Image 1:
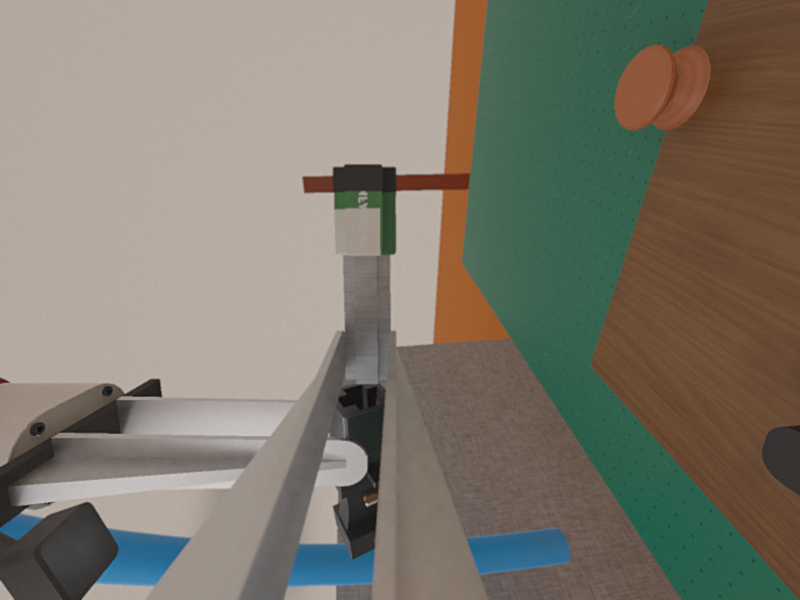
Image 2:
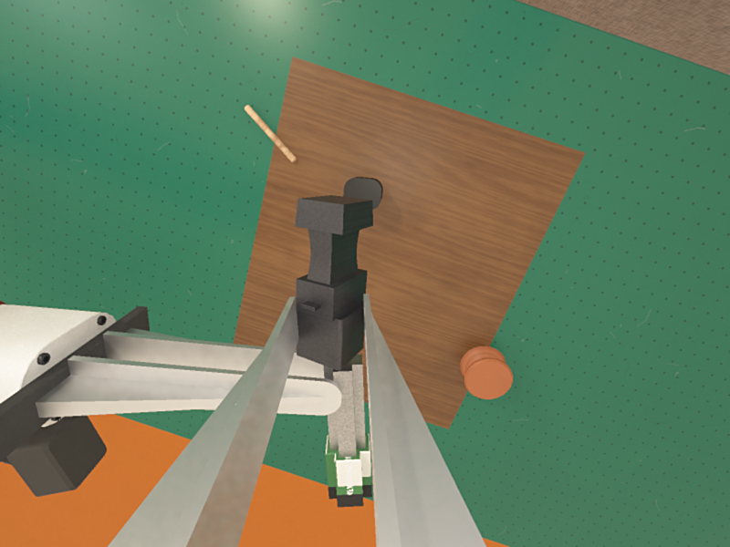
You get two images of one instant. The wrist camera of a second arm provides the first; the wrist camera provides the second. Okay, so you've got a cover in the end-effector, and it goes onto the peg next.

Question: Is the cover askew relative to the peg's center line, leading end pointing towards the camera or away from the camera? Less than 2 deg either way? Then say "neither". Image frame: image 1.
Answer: towards
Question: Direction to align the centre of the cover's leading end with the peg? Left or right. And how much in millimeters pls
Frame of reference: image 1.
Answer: 3.5 mm right
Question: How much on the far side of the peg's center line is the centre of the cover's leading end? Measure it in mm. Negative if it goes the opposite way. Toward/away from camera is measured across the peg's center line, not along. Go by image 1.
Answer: -5.0
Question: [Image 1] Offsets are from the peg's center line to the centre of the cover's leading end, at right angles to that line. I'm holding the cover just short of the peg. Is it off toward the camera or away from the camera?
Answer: It's off toward the camera.
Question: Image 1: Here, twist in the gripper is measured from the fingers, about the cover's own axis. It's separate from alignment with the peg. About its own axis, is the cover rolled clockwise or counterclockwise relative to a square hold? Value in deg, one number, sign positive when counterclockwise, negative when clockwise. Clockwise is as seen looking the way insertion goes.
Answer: -29
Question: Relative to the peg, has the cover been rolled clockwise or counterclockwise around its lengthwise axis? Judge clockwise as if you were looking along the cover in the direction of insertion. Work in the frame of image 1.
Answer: clockwise
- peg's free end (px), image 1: (369, 375)
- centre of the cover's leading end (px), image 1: (361, 396)
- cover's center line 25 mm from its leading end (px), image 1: (363, 448)
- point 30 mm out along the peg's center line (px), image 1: (370, 440)
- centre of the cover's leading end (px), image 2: (330, 351)
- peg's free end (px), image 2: (343, 359)
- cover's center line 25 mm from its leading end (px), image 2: (332, 301)
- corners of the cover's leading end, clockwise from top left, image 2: (294, 355), (323, 334), (364, 347), (339, 371)
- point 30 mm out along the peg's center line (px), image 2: (339, 303)
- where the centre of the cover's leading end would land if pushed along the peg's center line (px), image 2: (331, 364)
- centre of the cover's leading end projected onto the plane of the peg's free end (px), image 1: (360, 380)
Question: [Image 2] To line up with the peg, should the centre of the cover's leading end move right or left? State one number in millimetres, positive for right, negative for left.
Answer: 5.5
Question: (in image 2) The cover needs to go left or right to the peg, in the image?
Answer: Right
